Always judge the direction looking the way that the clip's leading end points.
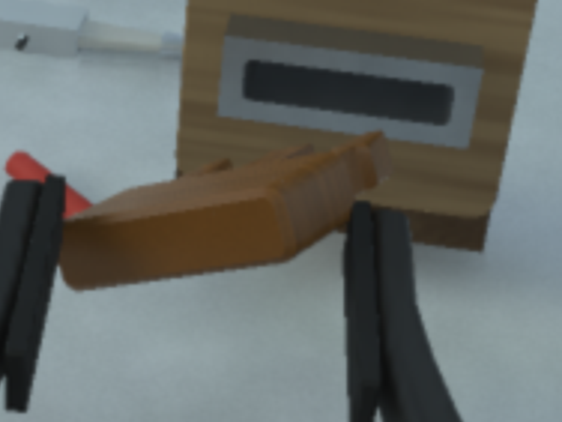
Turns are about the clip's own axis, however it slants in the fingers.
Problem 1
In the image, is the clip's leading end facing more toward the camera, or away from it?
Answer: away
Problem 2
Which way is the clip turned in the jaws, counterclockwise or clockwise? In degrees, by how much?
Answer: counterclockwise, 23°
